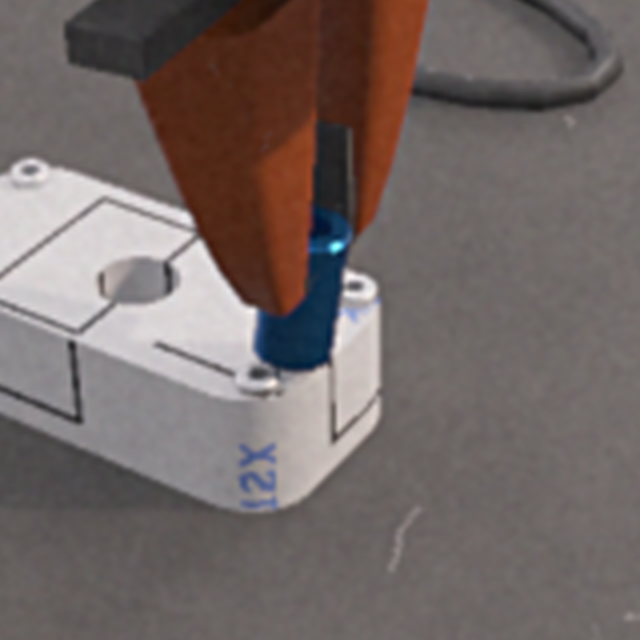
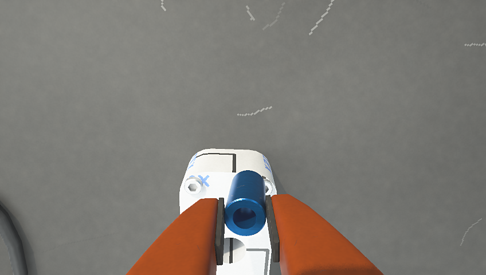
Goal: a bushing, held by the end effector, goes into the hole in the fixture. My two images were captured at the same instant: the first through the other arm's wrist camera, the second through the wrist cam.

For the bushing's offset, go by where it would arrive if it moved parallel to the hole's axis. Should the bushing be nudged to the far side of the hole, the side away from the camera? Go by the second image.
Yes
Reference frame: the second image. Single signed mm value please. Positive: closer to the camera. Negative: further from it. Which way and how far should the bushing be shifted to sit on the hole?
-32.9
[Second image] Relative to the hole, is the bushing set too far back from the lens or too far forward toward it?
Too far forward toward the lens, 32.9 mm.
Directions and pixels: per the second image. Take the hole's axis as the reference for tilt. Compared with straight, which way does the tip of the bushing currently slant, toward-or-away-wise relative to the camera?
Away from the camera
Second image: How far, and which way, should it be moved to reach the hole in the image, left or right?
7.4 mm left
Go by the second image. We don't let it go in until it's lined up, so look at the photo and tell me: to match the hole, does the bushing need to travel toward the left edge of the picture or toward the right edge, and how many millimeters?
Toward the left edge, 7.4 mm
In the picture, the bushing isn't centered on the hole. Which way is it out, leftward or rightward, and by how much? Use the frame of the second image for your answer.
Rightward, 7.4 mm
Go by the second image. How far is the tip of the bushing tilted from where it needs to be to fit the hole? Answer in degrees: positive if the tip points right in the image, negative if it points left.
+5°
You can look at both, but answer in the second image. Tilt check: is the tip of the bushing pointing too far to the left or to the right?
right
